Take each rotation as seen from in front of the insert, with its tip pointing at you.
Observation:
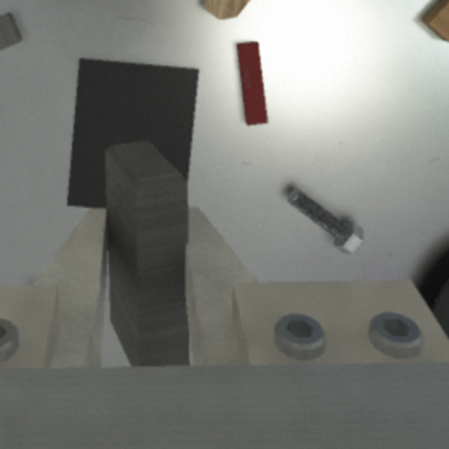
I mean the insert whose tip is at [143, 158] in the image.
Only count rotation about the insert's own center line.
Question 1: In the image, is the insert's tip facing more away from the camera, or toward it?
toward

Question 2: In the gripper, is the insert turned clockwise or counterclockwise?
counterclockwise

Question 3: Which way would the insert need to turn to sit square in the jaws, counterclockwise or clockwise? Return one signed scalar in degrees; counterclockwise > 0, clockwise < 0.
-18
